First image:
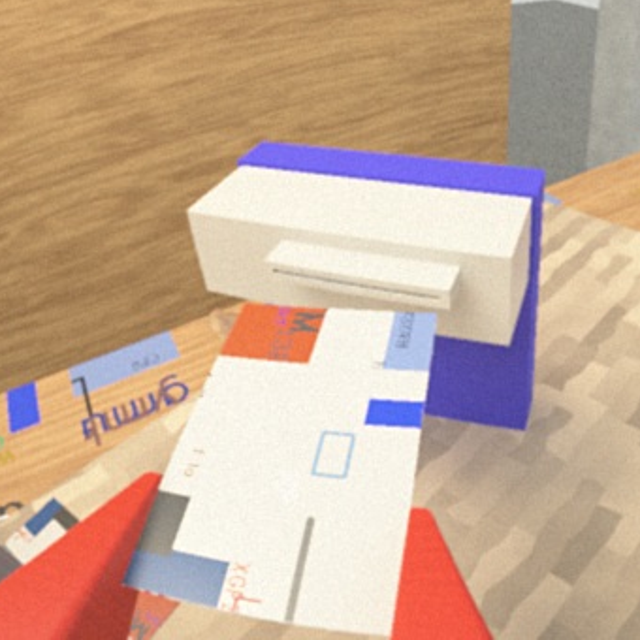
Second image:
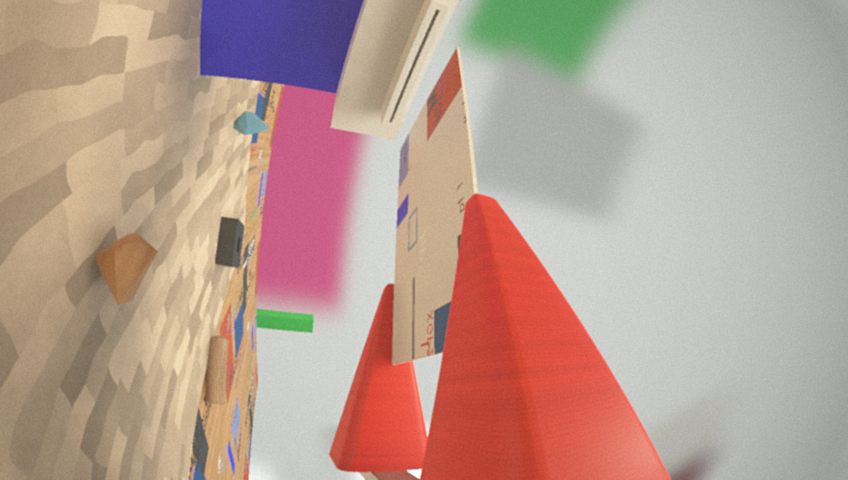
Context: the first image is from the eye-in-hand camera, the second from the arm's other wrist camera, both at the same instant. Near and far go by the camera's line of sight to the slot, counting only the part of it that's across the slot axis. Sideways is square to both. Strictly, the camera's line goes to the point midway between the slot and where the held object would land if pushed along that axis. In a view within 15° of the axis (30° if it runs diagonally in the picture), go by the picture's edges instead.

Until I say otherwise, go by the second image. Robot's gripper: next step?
Swing the gripped card's tail end 8° right and 8° toward the camera, pivoting on its leading end. Move the gripped card 2.5 mm left and 6.0 mm toward the camera. Then guide it straight in.
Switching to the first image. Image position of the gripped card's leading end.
(337, 309)
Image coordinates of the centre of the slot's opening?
(352, 284)
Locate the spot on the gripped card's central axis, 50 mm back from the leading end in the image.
(288, 462)
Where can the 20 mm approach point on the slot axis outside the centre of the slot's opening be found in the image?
(324, 326)
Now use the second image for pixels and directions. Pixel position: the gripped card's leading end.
(425, 104)
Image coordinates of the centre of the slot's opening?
(411, 70)
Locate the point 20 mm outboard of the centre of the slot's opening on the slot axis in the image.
(416, 94)
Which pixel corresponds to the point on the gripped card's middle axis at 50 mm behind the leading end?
(425, 224)
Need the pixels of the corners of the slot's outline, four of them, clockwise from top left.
(435, 11), (438, 12), (392, 121), (389, 120)
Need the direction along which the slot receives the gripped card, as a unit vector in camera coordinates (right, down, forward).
[-0.11, -0.82, 0.56]
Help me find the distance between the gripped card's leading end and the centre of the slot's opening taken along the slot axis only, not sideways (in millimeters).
18.2 mm
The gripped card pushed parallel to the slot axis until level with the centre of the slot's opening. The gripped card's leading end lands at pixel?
(420, 81)
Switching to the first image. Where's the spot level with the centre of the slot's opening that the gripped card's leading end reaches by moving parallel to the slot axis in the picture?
(362, 272)
